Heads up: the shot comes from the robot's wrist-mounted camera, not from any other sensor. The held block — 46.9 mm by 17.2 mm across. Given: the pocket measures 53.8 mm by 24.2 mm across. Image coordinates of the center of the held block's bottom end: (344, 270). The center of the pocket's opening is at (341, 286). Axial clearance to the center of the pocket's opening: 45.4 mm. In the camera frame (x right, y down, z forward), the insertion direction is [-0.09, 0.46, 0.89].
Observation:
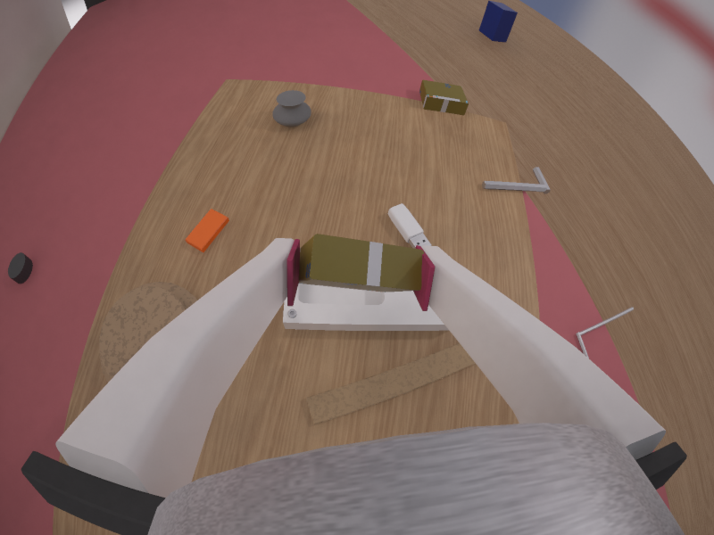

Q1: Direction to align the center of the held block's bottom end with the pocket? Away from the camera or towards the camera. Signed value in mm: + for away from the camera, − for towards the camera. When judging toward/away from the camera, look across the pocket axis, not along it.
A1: 11.8

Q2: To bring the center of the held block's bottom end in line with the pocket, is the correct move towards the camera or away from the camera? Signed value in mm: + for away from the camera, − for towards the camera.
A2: 11.8

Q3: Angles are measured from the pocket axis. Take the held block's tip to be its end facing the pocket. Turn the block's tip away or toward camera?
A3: toward

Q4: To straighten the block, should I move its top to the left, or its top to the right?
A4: Top to the left

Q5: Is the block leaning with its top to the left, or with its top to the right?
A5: Top to the right

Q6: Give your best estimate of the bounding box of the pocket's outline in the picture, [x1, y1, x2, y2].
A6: [297, 267, 384, 305]

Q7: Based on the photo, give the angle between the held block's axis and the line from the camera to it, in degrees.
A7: 17.4

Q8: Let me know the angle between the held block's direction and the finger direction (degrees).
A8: 31.0

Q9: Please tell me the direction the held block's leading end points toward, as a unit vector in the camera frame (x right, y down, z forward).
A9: [-0.32, 0.09, 0.94]

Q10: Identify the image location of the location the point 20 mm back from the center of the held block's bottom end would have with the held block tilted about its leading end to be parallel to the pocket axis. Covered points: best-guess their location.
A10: (347, 249)

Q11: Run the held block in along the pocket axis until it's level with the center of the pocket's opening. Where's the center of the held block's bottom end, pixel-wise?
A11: (340, 303)

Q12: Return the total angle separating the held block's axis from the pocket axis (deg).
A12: 25.4
